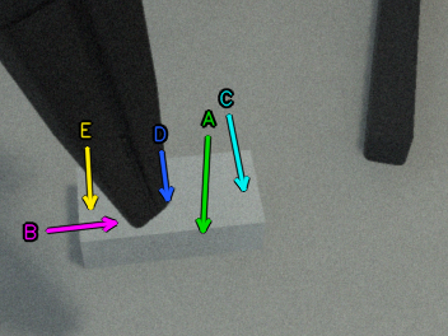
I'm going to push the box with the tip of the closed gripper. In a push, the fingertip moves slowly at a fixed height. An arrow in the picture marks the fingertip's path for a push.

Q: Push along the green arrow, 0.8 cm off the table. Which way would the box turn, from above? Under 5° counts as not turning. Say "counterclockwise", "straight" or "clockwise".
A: clockwise

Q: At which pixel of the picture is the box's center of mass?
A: (169, 208)

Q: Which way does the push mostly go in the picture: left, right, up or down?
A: down
